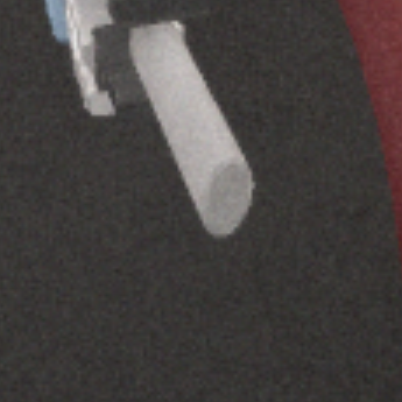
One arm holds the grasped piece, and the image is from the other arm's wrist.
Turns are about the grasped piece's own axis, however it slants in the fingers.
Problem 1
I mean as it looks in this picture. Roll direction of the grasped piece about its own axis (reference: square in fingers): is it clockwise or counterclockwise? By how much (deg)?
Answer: Clockwise, 8 deg
